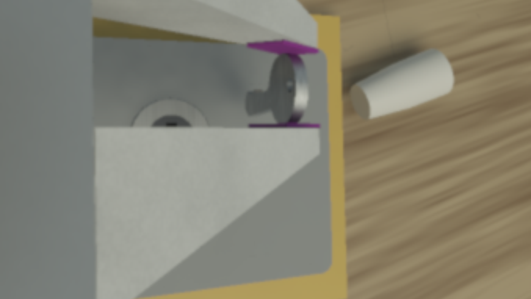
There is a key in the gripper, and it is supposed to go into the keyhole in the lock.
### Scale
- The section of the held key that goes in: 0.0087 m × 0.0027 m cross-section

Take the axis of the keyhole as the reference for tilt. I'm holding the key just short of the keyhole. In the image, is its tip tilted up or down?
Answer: Down

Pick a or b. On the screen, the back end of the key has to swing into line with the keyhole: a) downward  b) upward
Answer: a

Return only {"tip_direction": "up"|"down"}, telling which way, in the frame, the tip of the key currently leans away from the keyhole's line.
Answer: {"tip_direction": "down"}

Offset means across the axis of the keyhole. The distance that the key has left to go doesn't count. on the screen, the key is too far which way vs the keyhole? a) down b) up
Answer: b

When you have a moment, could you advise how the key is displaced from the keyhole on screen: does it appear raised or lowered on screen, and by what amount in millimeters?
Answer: Raised, 11 mm

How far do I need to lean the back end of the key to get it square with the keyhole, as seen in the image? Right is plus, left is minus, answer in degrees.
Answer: -3.4°

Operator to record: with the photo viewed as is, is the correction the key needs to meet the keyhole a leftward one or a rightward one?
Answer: Leftward
